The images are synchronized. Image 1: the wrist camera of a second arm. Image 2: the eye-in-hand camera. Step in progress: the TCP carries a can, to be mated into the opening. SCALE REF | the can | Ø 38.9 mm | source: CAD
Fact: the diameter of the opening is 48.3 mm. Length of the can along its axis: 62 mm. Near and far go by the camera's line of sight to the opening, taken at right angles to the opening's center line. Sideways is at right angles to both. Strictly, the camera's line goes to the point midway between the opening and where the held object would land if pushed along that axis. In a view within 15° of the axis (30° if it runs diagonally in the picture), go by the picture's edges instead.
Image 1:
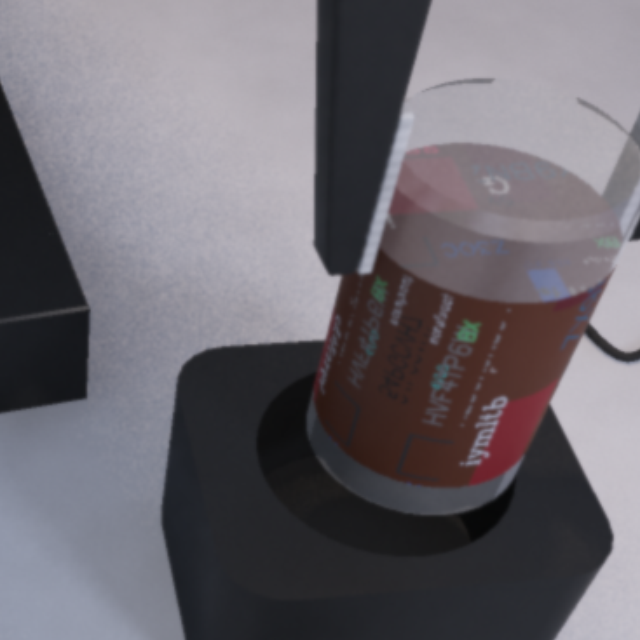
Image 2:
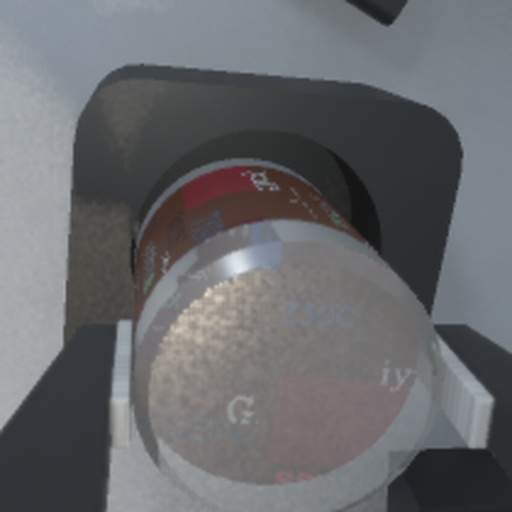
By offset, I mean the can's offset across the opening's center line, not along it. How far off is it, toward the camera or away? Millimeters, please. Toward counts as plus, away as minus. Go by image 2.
+1.9 mm
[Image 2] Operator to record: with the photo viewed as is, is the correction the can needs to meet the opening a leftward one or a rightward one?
Rightward
